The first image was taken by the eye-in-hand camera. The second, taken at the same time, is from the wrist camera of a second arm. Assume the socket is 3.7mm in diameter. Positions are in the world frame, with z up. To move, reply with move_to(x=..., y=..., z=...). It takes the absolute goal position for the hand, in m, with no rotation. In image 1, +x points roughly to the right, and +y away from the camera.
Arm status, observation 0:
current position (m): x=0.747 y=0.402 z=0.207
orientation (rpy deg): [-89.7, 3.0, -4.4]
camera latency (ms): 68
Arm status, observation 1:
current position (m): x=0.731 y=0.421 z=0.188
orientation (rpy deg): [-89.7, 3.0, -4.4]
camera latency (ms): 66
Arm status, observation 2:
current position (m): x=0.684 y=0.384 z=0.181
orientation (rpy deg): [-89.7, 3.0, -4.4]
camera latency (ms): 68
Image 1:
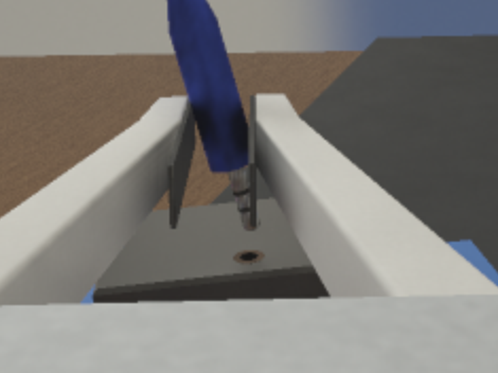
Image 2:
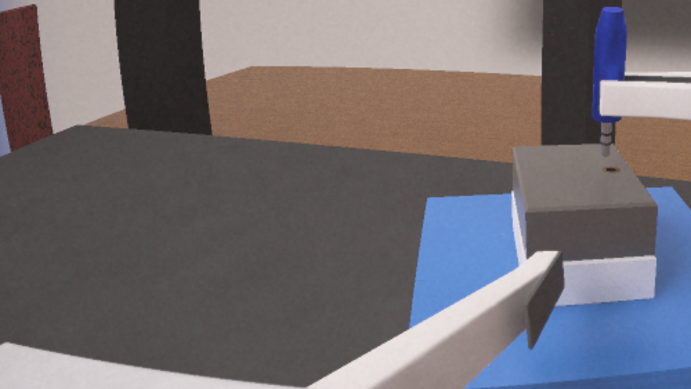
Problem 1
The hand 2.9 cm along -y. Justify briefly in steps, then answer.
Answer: Now at x=0.684 y=0.384 z=0.181
Move by x=0.000 y=-0.029 z=0.000
x: 0.684 + 0.000 = 0.684
y: 0.384 - 0.029 = 0.355
z: 0.181 + 0.000 = 0.181
=> move_to(x=0.684, y=0.355, z=0.181)
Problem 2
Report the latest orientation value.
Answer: [-89.7, 3.0, -4.4]
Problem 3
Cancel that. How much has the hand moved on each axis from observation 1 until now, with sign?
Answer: x=-0.047 y=-0.037 z=-0.007
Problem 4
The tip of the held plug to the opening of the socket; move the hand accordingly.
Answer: move_to(x=0.683, y=0.382, z=0.176)
